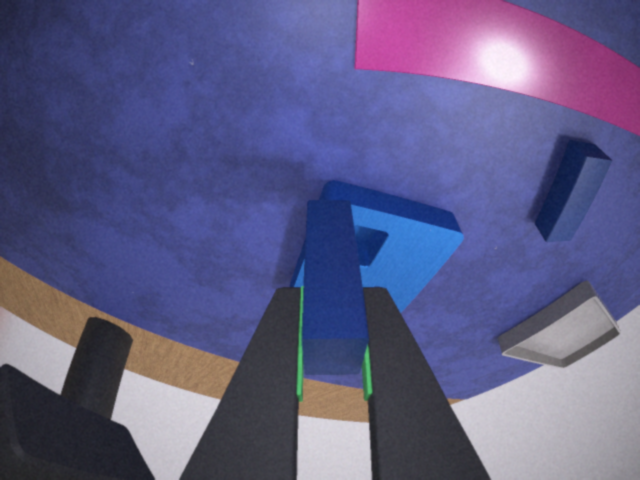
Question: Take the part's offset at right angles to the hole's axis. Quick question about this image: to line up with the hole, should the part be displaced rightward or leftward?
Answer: It should be displaced rightward.
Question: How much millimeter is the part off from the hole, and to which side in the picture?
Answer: 11.6 mm to the left
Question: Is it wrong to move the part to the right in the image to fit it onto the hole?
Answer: No
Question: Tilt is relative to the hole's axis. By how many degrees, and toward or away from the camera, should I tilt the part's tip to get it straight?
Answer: 3.6 degrees, toward the camera.
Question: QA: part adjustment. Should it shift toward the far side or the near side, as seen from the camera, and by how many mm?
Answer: Far side, 23.3 mm
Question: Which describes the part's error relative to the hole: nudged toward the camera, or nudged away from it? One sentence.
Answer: It's nudged toward the camera.
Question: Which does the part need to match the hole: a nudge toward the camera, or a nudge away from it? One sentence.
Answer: It needs a nudge away from the camera.
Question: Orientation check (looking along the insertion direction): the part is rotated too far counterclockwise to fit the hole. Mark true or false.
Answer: True
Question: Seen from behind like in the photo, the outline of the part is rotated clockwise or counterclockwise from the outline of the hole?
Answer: counterclockwise
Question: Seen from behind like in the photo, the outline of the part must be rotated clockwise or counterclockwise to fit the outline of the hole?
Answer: clockwise
